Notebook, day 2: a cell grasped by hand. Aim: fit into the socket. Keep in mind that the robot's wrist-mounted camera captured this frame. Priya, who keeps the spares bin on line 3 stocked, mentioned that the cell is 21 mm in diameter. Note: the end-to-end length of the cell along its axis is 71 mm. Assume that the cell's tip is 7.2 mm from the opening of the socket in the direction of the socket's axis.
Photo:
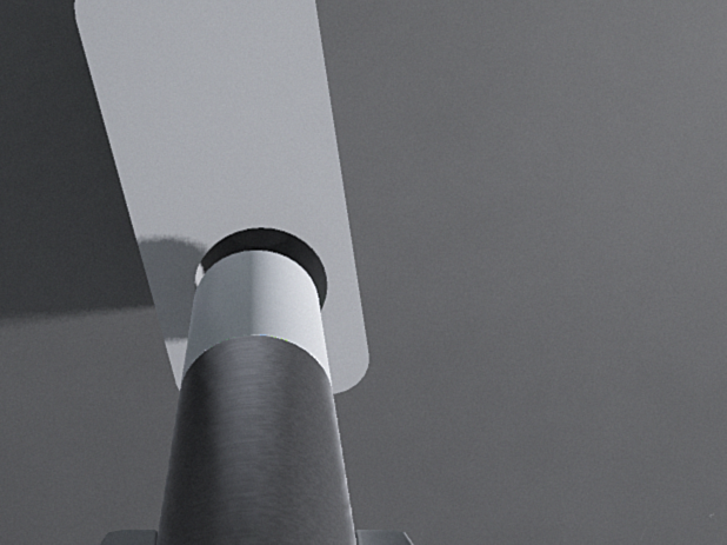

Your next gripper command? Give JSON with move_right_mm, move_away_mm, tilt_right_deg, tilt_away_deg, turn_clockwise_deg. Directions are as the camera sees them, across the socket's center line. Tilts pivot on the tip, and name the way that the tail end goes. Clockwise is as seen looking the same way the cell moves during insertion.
{"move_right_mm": 0.9, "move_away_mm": 0.8, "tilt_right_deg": 0, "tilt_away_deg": 0, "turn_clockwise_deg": 0}
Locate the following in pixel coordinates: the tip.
(256, 305)
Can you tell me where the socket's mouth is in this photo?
(261, 287)
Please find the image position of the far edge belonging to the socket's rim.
(261, 344)
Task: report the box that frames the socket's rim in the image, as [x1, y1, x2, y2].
[194, 227, 327, 343]
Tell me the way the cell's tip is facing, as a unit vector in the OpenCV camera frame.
[0.00, -0.38, 0.93]
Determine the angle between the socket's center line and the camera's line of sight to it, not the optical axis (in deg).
30
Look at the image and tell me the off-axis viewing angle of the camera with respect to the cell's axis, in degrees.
31
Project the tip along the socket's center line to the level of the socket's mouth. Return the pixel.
(256, 284)
